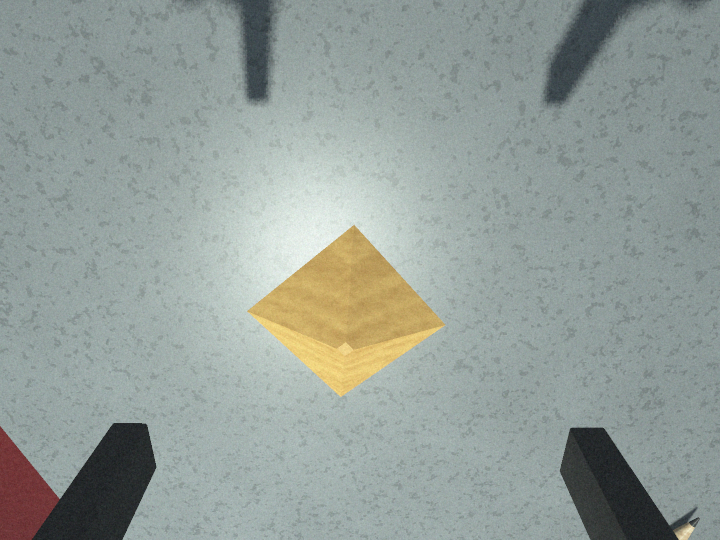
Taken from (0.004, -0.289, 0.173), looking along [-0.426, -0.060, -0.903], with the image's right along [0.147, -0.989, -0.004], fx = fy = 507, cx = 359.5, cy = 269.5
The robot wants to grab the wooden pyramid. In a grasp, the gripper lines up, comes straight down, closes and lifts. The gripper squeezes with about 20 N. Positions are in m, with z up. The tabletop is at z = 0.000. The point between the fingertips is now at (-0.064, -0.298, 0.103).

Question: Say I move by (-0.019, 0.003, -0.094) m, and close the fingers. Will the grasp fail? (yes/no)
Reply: yes

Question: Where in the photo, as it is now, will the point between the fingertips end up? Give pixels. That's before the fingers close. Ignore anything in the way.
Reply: (344, 293)
